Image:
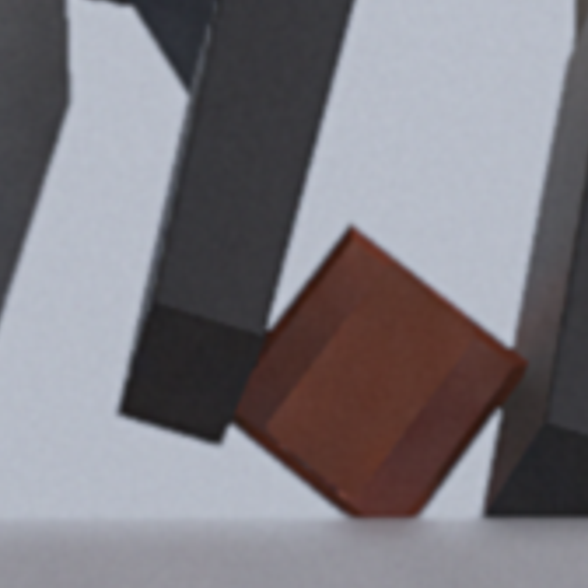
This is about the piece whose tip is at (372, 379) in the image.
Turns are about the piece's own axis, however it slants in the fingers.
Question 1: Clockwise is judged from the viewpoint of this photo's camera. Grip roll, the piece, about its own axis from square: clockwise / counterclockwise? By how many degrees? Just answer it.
Clockwise, 21°
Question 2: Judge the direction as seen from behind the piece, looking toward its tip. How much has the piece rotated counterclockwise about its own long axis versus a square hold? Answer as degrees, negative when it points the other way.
21
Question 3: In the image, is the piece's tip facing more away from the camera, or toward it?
Toward
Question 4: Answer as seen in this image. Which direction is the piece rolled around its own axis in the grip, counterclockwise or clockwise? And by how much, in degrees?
Clockwise, 21°
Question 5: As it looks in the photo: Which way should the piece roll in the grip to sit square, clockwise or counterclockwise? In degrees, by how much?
Counterclockwise, 21°
